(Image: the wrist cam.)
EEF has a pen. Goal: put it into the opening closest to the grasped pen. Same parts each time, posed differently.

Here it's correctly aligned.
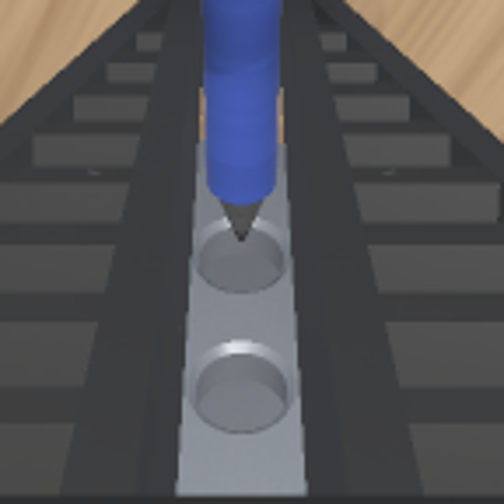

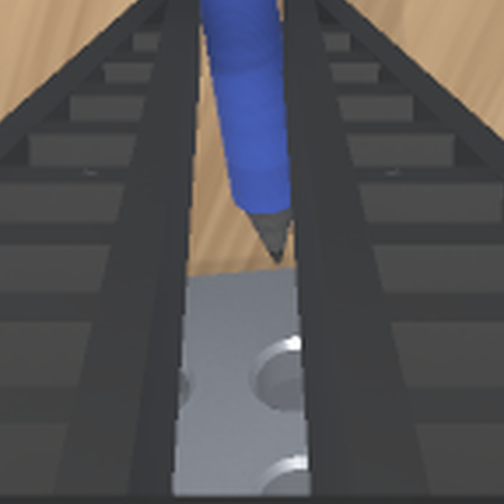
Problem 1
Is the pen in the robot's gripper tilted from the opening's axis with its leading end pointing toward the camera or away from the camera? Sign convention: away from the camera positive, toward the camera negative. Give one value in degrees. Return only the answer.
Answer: 0

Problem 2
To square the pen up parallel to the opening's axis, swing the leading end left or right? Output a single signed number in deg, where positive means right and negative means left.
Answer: 0
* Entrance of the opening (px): (296, 373)
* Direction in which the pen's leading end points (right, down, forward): [0.13, 0.83, 0.54]
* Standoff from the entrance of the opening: 20 mm

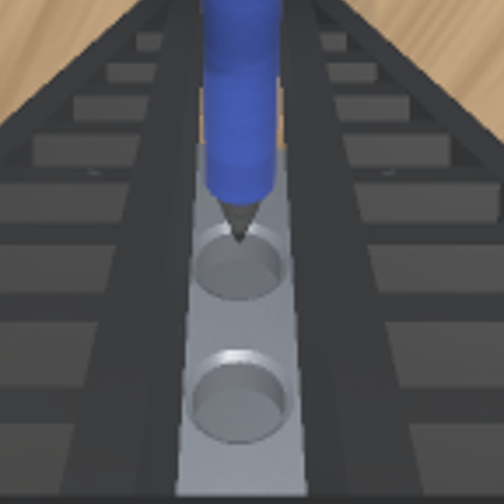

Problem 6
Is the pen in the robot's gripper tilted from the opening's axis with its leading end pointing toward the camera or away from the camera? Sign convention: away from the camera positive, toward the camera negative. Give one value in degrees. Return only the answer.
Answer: 0

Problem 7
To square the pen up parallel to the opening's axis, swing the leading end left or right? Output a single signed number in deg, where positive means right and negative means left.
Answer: 0
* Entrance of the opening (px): (239, 260)
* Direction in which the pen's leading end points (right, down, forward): [-0.01, 0.75, 0.66]
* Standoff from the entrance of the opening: 1 mm

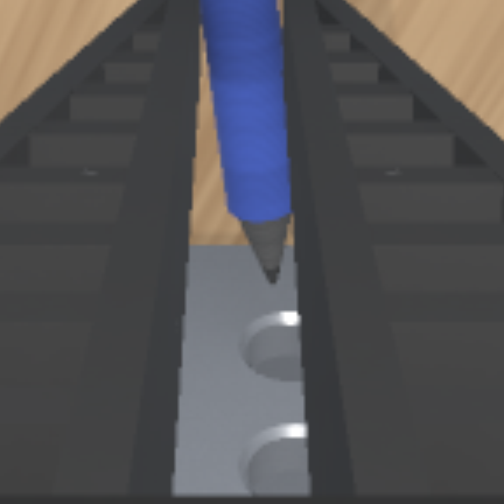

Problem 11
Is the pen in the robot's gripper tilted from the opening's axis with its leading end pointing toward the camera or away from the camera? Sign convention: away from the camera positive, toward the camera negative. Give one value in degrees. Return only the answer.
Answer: -4

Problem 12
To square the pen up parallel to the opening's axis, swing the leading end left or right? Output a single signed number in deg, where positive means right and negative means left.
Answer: -7
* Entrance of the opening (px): (289, 345)
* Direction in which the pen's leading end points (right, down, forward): [0.11, 0.90, 0.42]
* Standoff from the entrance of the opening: 11 mm

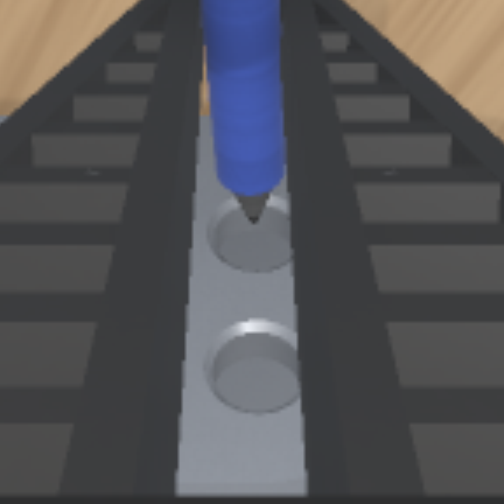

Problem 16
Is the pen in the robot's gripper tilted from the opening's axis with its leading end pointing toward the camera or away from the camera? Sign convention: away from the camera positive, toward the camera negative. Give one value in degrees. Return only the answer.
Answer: 4

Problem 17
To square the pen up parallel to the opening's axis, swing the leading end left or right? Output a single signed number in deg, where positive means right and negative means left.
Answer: -3
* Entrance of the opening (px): (256, 231)
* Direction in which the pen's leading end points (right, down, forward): [0.05, 0.69, 0.73]
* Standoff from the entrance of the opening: 0 mm

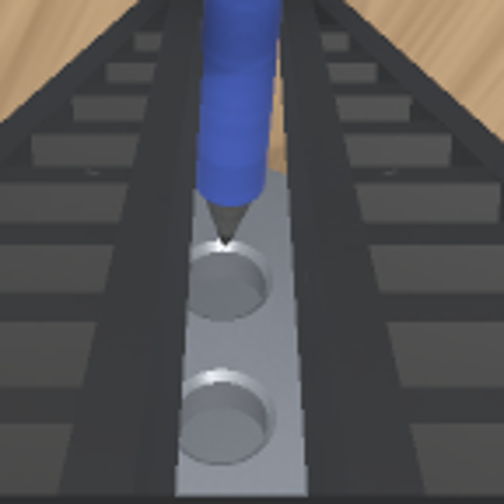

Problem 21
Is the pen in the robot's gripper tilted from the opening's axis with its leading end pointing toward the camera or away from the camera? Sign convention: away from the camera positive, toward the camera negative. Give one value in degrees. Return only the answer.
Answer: -1

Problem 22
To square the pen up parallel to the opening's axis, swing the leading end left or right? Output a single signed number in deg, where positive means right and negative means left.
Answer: 3
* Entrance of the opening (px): (222, 279)
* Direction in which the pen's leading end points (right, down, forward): [-0.06, 0.77, 0.64]
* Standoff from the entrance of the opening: 4 mm

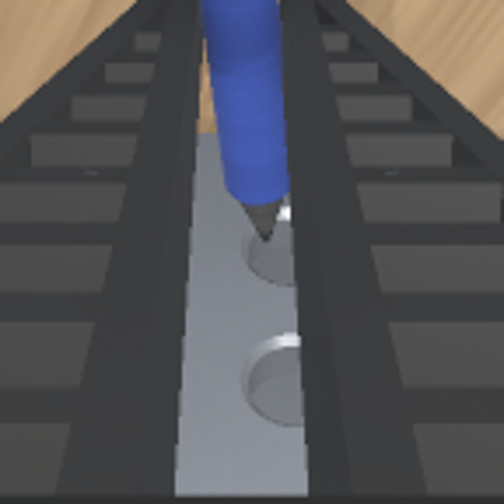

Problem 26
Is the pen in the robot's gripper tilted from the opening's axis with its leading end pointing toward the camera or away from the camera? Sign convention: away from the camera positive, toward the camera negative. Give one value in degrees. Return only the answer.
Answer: 0

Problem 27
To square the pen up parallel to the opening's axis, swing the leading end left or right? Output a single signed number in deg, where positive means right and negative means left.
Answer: -5
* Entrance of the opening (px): (290, 246)
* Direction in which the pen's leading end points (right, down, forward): [0.09, 0.75, 0.65]
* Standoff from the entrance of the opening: 1 mm

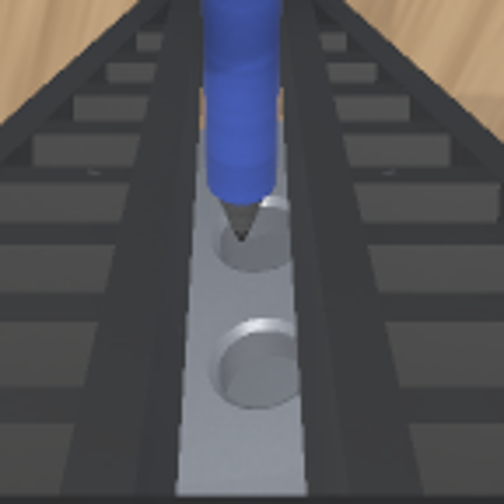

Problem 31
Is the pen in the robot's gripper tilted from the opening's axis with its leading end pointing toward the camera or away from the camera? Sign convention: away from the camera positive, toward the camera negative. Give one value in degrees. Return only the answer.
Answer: 2

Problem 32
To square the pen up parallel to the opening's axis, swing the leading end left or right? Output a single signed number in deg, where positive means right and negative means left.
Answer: 10
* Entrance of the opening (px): (260, 233)
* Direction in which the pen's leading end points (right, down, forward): [0.00, 0.75, 0.66]
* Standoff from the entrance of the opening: 2 mm
